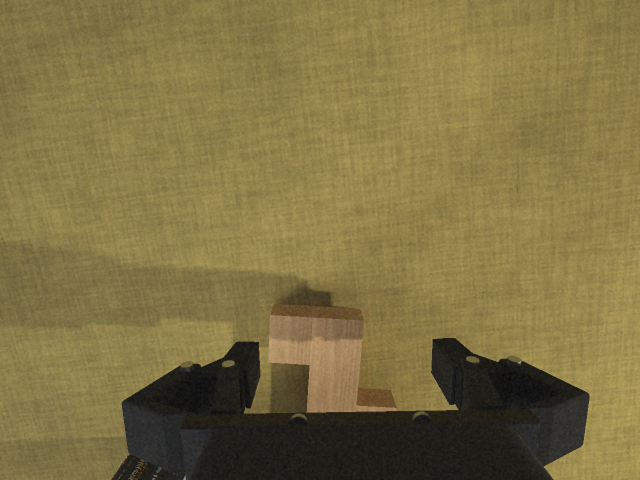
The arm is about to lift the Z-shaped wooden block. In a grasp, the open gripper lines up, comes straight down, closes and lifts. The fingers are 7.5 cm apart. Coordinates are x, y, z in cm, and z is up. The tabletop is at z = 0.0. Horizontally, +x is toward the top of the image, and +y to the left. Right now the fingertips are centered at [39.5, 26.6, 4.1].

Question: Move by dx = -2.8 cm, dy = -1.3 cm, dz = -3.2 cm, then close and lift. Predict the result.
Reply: It's held firmly, and lifts cleanly.

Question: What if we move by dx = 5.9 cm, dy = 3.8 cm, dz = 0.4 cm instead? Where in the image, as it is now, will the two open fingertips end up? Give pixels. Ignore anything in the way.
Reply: [155, 225] and [346, 221]

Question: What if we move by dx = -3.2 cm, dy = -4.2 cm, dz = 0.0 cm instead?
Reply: [355, 422] and [521, 419]

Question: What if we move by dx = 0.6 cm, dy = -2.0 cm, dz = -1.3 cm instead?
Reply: [307, 332] and [467, 329]

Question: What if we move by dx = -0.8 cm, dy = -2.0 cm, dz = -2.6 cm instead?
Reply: [307, 347] and [453, 344]

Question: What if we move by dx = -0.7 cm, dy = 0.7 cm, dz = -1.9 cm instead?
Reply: [252, 352] and [404, 349]

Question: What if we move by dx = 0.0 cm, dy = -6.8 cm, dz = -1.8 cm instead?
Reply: [405, 339] and [559, 336]
